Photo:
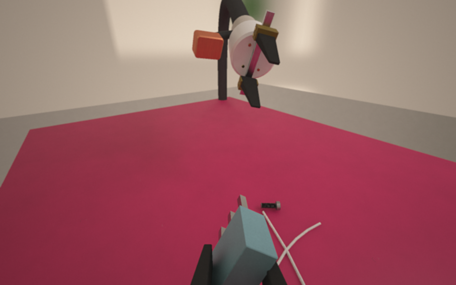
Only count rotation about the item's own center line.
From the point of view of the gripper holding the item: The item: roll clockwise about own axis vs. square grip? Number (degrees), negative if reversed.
28
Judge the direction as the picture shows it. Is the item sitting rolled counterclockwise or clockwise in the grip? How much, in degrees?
clockwise, 28 deg
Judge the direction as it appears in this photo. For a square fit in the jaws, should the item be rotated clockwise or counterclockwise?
counterclockwise
